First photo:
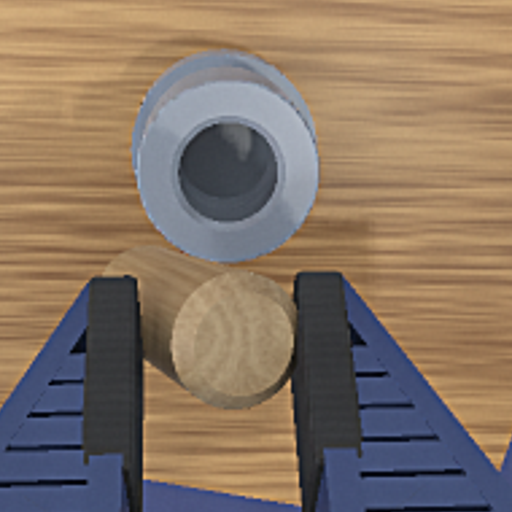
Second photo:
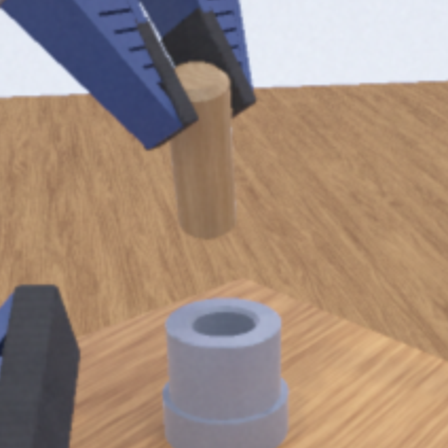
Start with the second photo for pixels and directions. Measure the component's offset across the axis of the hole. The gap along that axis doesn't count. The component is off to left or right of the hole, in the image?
Left

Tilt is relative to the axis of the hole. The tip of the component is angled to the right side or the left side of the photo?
It is angled to the right side.

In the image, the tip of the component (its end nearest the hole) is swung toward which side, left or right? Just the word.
right

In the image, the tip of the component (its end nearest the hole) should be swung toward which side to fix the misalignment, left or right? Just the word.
left

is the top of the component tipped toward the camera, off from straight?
yes

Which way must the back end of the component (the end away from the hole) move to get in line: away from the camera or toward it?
Away from the camera

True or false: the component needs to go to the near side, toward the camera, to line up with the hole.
True
